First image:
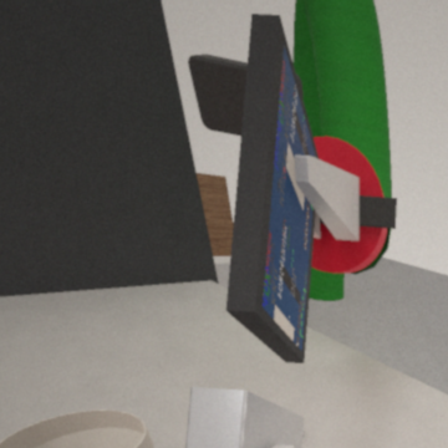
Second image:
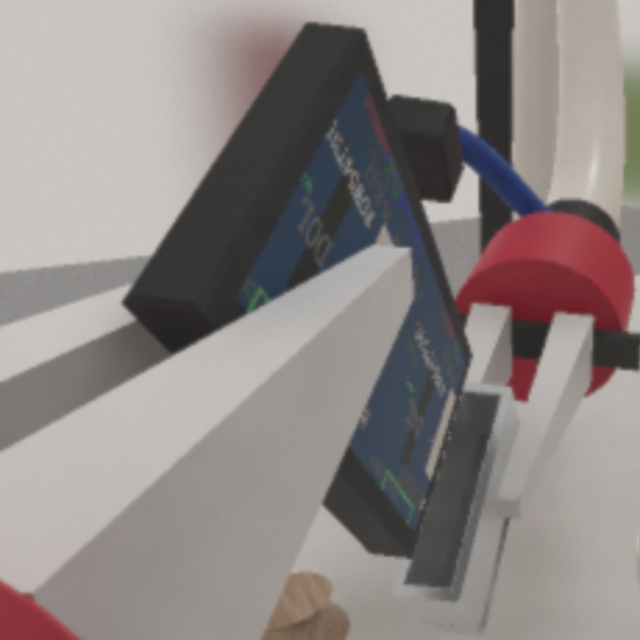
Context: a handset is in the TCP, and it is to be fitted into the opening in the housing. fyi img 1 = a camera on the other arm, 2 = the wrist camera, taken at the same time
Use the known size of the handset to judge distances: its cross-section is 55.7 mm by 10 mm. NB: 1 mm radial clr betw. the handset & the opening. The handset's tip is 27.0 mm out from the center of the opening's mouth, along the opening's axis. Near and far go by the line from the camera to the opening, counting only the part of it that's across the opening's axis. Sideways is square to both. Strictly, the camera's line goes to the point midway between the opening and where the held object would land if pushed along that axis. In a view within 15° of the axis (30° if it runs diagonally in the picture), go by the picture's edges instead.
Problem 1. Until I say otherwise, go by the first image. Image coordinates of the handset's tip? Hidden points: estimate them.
(272, 343)
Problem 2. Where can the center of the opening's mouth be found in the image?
(260, 405)
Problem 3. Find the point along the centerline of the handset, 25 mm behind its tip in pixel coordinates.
(277, 286)
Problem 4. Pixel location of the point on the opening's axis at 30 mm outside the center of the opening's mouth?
(266, 335)
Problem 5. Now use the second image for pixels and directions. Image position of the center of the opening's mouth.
(456, 481)
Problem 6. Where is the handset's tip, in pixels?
(426, 447)
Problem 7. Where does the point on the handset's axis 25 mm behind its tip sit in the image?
(403, 405)
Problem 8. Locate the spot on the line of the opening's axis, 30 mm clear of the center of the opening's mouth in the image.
(435, 439)
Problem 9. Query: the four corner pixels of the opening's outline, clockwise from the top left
(462, 390), (500, 394), (450, 588), (405, 583)
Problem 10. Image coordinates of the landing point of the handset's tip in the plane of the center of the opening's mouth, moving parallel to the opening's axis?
(446, 484)
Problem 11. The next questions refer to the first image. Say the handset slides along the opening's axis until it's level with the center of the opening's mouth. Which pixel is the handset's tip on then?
(267, 406)
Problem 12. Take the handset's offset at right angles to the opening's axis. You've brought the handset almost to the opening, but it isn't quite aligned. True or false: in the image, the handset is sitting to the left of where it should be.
False
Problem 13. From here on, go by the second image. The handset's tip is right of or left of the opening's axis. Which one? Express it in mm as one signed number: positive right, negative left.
-2.7
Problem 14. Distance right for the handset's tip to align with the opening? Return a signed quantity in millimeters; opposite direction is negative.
2.7
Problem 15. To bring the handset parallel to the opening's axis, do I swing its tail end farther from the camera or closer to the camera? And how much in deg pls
0°
